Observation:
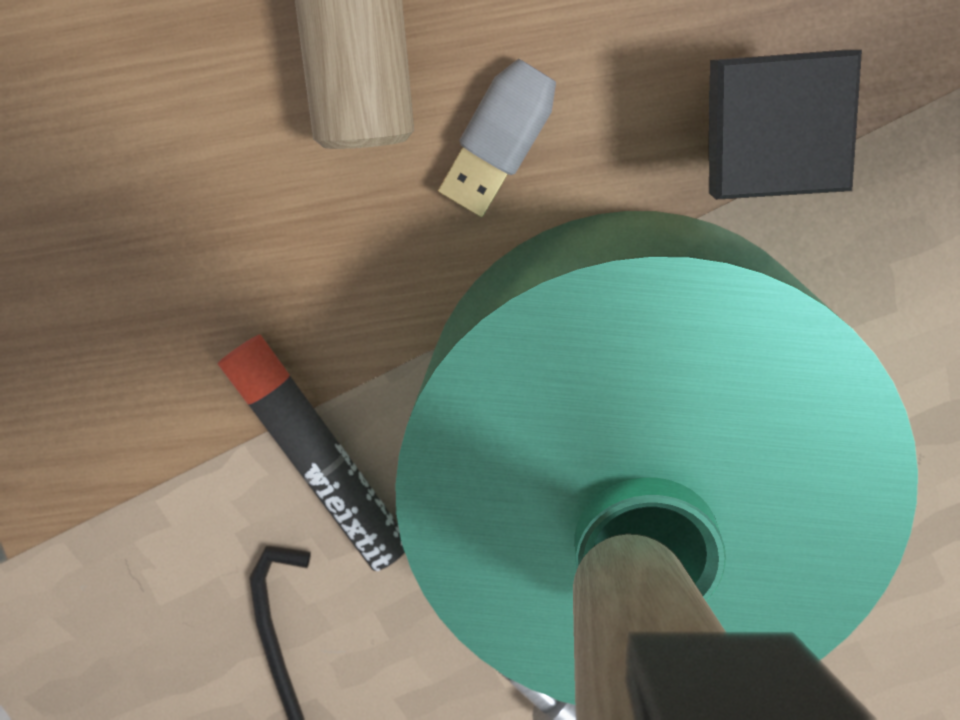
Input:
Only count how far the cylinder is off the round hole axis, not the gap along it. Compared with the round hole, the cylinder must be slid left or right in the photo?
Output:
Right
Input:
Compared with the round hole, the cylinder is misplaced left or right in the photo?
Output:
Left
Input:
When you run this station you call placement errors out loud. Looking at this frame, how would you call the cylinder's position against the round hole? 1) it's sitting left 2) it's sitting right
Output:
1
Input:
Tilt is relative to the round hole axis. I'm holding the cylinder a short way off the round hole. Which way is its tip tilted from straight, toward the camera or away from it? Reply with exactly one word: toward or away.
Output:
away
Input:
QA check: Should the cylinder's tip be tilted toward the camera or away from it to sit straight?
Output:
The tip should be tilted 22° toward the camera.
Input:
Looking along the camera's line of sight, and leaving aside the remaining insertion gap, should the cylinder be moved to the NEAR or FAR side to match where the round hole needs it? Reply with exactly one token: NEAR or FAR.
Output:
NEAR
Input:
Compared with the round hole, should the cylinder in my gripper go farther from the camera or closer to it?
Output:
It should go closer to the camera.
